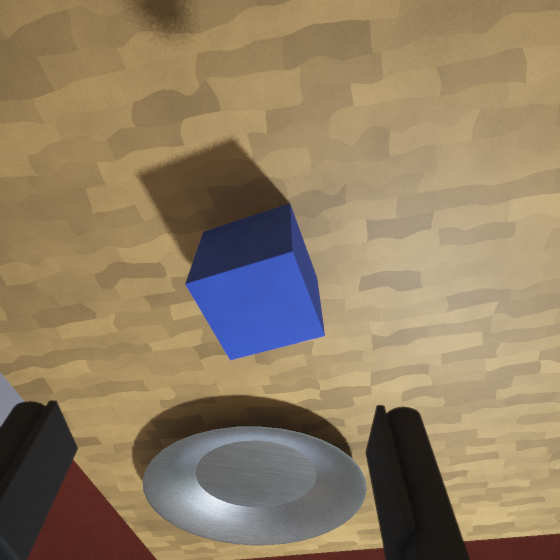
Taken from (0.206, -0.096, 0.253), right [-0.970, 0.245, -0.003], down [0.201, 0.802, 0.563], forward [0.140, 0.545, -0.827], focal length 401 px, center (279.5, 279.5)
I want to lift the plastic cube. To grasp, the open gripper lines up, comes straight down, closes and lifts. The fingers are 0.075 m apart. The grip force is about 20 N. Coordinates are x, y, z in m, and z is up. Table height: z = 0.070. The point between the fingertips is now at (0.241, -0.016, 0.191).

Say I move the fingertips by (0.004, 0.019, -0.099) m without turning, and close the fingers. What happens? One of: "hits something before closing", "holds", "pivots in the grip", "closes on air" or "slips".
holds

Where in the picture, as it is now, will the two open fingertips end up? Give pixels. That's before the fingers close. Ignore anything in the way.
(172, 272) and (328, 275)
